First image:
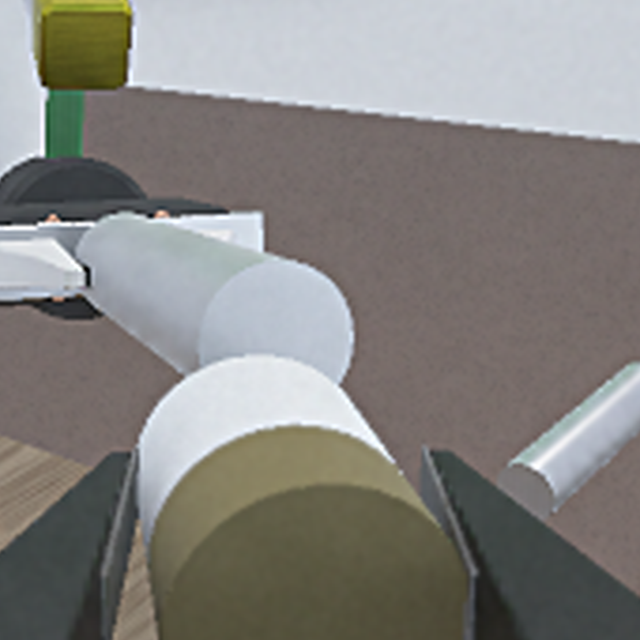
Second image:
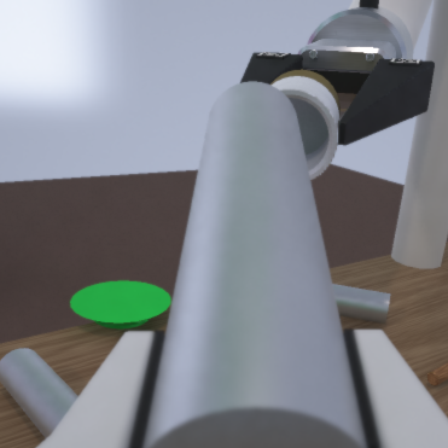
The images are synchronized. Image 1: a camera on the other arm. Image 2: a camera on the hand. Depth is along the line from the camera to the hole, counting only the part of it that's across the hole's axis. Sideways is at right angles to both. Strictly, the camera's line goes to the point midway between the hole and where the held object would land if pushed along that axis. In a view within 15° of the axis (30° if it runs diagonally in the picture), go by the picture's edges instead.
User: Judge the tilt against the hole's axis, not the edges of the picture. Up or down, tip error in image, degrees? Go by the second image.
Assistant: Up 6°

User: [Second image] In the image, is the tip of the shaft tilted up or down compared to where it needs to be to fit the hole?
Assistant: up

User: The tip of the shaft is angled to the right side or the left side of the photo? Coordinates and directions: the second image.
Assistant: It is angled to the left side.

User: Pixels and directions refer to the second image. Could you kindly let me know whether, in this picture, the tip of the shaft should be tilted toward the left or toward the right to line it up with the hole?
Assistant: The tip should be tilted toward the right.

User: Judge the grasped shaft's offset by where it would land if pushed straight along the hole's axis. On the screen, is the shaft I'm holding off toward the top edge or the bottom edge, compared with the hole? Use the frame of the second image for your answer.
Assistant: top
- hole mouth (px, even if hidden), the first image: (252, 467)
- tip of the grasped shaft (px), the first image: (277, 342)
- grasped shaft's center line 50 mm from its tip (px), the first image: (204, 305)
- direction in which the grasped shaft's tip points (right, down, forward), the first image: [0.32, 0.20, -0.93]
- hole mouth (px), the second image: (289, 139)
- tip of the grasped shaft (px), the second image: (253, 128)
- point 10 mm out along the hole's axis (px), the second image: (287, 145)
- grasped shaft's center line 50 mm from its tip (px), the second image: (253, 194)
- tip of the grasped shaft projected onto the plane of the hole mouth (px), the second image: (266, 108)
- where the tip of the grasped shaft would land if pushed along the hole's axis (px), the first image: (312, 398)

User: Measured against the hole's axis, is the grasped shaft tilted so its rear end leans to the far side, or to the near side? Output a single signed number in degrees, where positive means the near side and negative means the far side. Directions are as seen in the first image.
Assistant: -1
